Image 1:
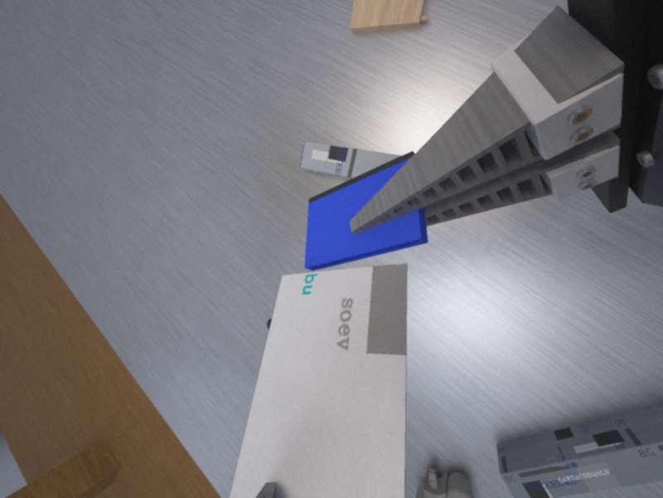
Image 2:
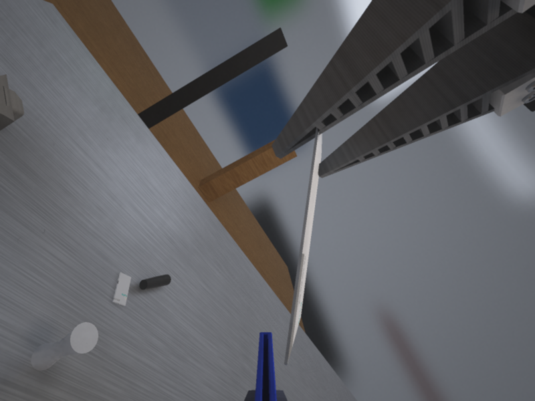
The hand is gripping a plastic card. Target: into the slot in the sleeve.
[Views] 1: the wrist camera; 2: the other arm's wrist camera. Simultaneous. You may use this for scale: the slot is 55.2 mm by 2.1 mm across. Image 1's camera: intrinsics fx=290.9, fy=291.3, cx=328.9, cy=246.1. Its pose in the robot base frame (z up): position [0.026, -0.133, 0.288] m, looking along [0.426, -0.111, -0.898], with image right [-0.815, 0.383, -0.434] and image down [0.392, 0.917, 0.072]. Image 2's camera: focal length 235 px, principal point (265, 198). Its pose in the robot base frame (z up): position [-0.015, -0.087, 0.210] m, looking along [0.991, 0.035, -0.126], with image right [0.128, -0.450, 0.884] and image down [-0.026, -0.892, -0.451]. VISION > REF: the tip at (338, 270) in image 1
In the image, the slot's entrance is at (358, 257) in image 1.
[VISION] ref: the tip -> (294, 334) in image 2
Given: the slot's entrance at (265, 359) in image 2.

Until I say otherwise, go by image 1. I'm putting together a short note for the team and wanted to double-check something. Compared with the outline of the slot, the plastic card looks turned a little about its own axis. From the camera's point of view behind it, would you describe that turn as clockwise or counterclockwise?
Clockwise

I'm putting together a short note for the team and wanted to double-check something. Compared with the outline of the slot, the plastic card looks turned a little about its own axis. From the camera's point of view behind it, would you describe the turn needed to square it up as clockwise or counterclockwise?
Counterclockwise

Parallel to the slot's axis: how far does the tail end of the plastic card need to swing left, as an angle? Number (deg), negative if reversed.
-6

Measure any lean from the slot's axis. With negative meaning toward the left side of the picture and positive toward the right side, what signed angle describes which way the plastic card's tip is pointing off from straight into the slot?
+6°

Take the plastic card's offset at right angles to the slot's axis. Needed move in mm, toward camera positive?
-7.8 mm

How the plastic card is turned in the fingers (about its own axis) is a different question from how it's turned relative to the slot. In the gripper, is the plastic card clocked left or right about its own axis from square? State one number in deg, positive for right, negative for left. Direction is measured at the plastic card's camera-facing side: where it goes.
-28

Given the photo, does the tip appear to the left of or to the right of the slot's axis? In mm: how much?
left, 8.1 mm

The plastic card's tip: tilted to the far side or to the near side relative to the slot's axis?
far side
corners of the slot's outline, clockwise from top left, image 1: (310, 268), (417, 241), (420, 243), (313, 269)
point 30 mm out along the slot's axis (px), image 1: (358, 330)
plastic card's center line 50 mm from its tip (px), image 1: (317, 417)
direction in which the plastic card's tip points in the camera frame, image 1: [0.14, -0.86, 0.48]
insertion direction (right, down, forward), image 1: [0.03, -0.93, 0.37]
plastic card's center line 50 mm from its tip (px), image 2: (311, 208)
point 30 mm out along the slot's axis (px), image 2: (265, 275)
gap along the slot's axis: 8.1 mm
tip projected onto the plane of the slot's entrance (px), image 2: (295, 357)
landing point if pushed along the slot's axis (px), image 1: (338, 250)
